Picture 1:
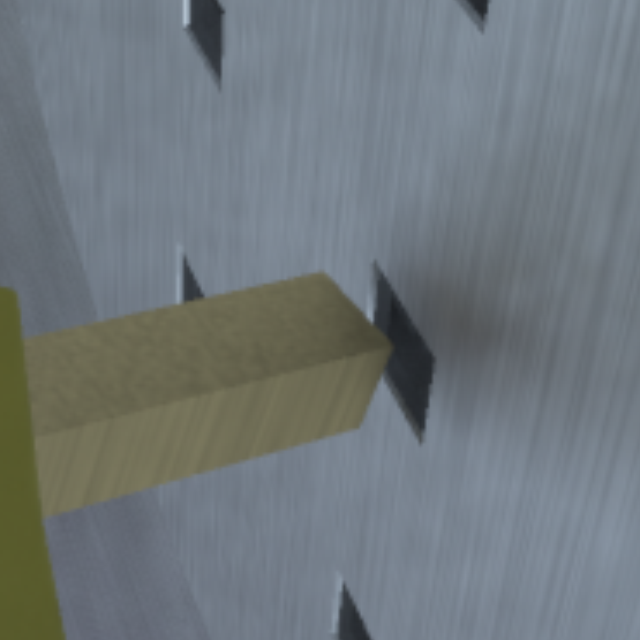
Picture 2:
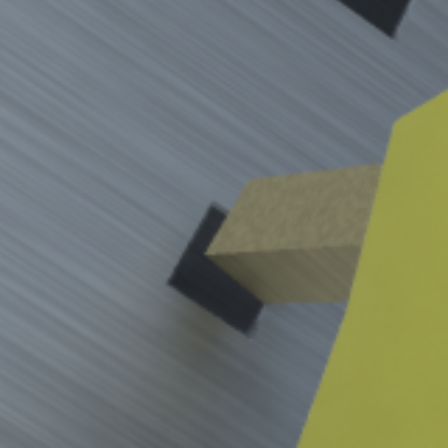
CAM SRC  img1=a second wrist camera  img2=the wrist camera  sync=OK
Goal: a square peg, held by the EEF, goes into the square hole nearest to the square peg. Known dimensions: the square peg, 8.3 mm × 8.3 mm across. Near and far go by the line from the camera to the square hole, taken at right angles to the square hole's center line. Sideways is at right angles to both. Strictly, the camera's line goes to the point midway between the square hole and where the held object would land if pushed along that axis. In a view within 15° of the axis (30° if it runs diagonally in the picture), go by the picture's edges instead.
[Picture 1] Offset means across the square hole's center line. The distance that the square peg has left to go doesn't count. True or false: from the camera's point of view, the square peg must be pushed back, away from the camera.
False

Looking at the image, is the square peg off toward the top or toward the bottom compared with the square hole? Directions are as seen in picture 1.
It's off toward the top of the image.

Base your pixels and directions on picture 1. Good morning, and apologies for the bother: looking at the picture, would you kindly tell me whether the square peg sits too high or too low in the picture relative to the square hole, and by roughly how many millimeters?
Too high, by 1 mm

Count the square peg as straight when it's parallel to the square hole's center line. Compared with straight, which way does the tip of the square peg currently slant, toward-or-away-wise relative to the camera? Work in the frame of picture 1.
Away from the camera
